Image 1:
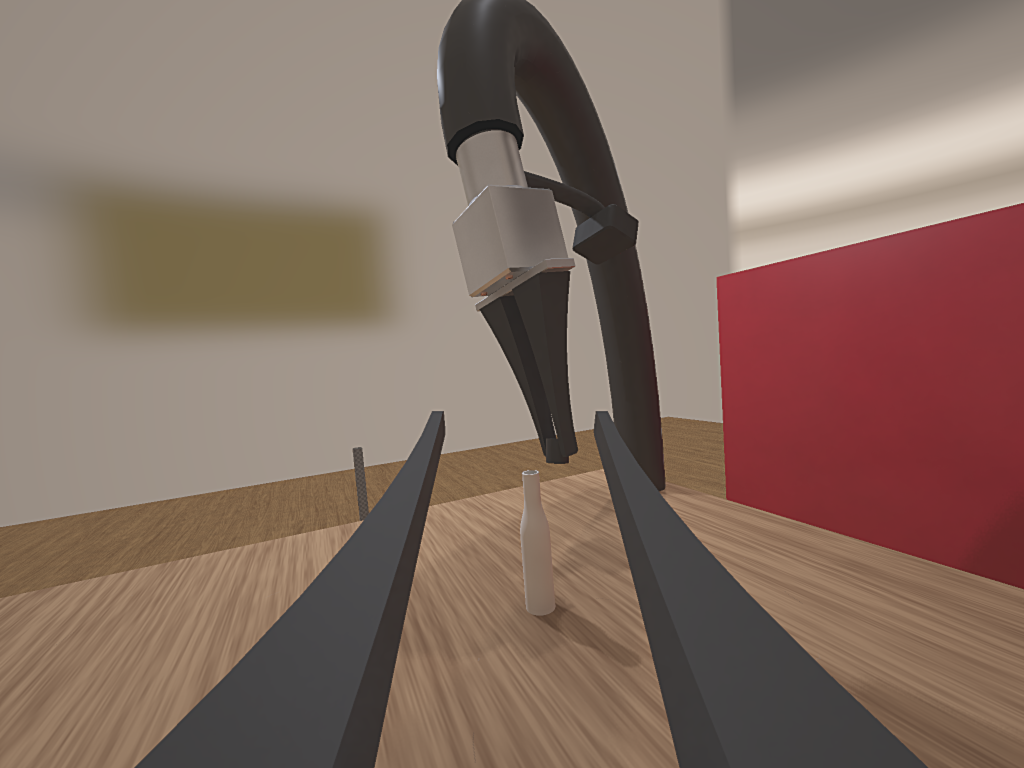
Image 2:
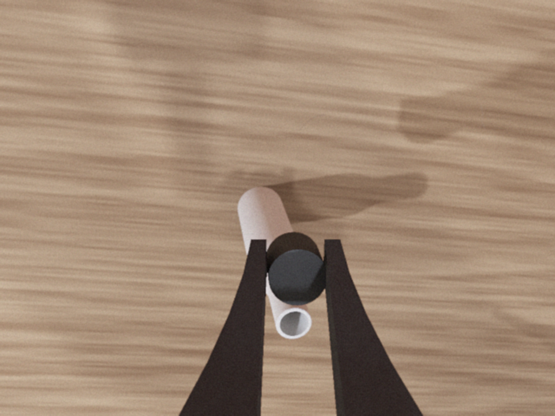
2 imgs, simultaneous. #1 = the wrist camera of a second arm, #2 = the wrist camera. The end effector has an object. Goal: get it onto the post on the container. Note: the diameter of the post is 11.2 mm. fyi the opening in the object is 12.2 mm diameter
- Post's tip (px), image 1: (530, 472)
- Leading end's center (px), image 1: (557, 462)
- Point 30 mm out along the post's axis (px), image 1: (527, 427)
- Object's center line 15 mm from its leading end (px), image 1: (557, 441)
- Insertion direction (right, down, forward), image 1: [0.08, 0.99, 0.07]
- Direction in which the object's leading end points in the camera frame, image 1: [-0.01, 1.00, -0.09]
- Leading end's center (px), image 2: (292, 257)
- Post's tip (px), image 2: (294, 323)
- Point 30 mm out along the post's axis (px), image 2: (312, 386)
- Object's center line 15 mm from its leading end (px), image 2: (297, 275)
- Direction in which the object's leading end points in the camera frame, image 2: [-0.07, -0.24, 0.97]
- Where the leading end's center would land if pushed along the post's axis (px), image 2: (292, 255)
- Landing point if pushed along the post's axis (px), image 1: (557, 465)
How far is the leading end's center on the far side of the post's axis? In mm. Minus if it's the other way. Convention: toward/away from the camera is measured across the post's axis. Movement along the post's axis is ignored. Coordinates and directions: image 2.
-23.5
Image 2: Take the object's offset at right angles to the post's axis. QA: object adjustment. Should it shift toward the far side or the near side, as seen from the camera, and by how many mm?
Far side, 23.5 mm
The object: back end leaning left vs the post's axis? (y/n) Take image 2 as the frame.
Yes
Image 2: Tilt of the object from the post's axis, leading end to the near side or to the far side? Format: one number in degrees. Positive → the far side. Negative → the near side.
+10.0
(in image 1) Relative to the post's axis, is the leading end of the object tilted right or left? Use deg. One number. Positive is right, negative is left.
-4.5
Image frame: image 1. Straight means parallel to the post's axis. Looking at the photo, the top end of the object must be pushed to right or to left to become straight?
left
